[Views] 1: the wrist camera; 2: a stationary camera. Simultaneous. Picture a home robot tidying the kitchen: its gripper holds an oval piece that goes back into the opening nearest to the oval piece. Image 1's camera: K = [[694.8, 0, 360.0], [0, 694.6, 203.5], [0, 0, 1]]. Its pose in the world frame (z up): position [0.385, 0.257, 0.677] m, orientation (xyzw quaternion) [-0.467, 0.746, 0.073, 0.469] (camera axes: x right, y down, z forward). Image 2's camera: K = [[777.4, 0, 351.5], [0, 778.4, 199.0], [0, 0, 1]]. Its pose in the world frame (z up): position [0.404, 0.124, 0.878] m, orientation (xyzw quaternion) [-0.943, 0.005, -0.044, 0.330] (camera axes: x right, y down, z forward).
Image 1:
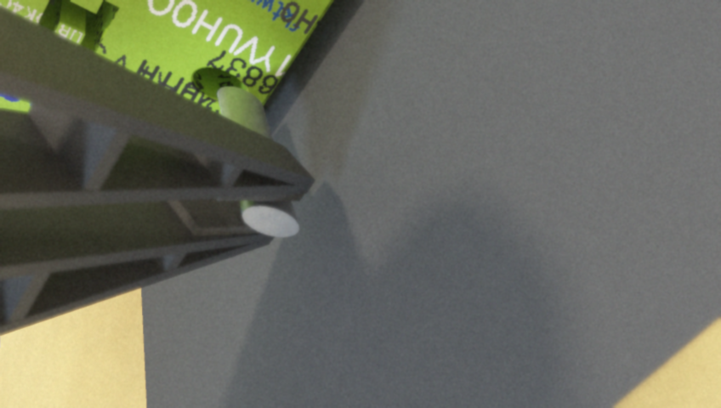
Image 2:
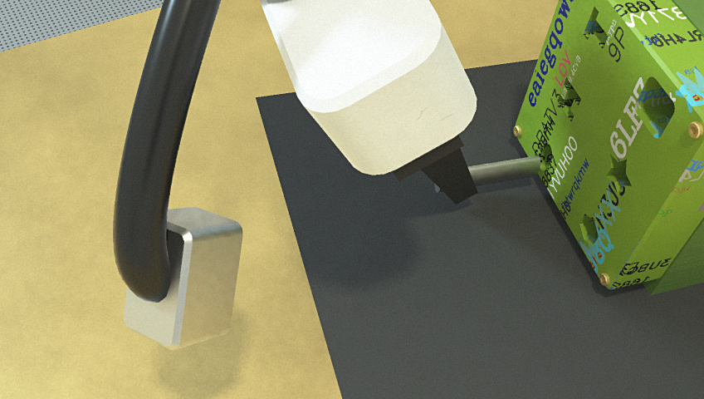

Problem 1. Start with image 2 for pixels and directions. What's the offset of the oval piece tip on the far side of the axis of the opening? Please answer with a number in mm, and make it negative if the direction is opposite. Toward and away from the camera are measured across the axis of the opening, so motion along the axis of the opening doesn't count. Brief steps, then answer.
Image 2: tip at (535, 166), opening at (545, 157)
Image 1: tip at (240, 101), opening at (220, 86)
Let g be the gap along the axis, d the offset away from image 2's camera, and s the offset downward in image 2
s ≈ 3.3 mm
In image 2 it looks 5.0 mm out along the axis: 0.88 g + 0.48 d = 5.0
In image 1 it looks 4.8 mm out along the axis: 0.48 g + 0.87 d - 0.15 s = 4.8
Solving: g = 3.4 mm, d = 4.2 mm
Final answer: 4.2
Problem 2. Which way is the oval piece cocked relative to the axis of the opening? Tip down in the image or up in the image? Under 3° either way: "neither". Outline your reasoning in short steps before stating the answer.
Tip at (535, 166)
30 mm back along its center line: (476, 175)
If it were straight, that would be at (477, 177)
The difference has a component of 1.9 px up in the image
At about 2.18 px/mm, that's 1.9 / 2.18 = 0.9 mm
Its back end leans asin(0.9 / 30) = 2° that way, so its tip points down in the image
Final answer: neither
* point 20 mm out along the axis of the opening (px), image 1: (231, 126)
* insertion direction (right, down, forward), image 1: [-0.28, -0.60, 0.75]
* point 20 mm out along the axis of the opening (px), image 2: (506, 164)
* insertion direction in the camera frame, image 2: [0.95, -0.18, 0.24]
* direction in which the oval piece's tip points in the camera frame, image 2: [0.96, -0.15, 0.24]
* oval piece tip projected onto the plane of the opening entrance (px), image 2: (542, 165)
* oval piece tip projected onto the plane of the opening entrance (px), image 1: (238, 94)
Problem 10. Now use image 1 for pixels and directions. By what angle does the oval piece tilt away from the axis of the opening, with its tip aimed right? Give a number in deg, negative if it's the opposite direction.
2
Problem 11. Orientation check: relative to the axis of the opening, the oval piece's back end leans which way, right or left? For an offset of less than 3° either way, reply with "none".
none
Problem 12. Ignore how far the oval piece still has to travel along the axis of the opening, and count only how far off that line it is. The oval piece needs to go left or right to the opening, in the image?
Left
